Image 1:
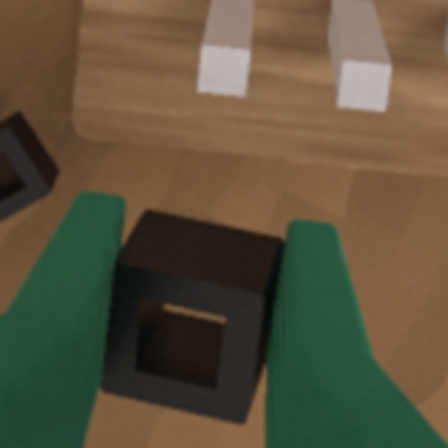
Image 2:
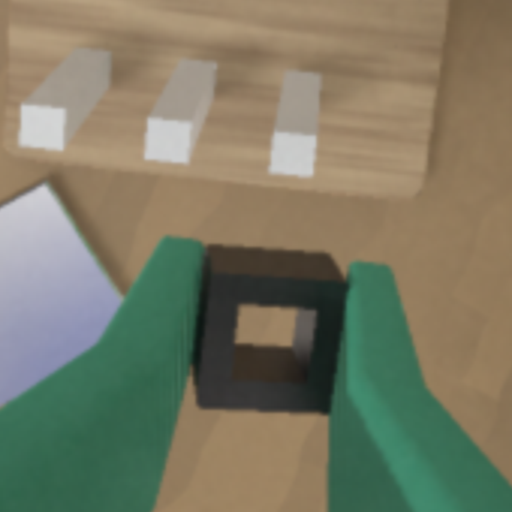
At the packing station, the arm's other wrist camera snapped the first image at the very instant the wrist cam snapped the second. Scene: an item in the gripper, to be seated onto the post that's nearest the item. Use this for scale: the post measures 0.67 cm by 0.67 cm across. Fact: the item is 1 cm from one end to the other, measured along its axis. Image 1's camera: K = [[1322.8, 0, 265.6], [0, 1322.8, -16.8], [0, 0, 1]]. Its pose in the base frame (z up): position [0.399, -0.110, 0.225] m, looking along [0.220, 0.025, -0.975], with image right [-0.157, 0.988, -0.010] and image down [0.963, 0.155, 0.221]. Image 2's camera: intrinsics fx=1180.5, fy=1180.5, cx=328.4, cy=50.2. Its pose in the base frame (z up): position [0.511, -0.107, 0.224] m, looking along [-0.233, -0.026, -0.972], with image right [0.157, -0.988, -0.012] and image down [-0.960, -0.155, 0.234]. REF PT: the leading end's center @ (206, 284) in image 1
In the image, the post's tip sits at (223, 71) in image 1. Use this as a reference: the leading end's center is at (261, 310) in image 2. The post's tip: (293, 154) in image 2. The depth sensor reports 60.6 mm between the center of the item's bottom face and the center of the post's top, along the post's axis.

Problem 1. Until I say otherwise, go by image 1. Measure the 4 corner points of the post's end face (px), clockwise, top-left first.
(202, 45), (250, 50), (245, 96), (197, 91)
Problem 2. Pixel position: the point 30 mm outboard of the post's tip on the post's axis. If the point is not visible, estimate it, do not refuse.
(213, 144)
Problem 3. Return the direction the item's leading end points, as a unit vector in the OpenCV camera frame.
[0.20, -0.32, 0.93]
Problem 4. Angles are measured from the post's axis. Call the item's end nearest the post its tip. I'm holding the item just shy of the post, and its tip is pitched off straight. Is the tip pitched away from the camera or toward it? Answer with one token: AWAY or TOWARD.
TOWARD
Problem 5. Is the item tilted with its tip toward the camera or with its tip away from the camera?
It's tilted 8° with its tip toward the camera.
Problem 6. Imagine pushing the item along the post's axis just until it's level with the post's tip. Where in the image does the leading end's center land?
(230, 91)
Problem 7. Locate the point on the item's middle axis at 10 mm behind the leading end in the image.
(179, 344)
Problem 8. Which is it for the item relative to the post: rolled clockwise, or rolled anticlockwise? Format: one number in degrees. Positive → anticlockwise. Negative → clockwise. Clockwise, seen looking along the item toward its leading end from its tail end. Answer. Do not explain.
-2
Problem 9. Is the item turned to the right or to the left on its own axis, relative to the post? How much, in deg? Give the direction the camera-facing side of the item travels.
Right, 2°
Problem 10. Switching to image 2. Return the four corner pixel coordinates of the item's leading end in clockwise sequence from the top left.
(204, 242), (332, 251), (316, 375), (189, 368)
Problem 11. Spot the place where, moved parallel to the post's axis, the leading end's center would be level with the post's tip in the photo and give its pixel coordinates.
(287, 136)
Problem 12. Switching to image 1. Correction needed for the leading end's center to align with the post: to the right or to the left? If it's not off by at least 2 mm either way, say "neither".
neither
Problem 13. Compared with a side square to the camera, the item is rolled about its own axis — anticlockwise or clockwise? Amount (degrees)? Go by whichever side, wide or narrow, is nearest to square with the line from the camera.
Anticlockwise, 15°
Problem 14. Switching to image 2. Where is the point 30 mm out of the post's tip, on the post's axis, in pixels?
(283, 227)
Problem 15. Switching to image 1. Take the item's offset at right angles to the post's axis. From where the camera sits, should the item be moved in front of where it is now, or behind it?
in front
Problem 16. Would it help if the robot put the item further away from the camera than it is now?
No
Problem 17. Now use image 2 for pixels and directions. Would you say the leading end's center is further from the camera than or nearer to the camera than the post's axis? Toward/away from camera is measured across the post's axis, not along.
Nearer
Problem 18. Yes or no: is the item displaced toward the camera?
Yes
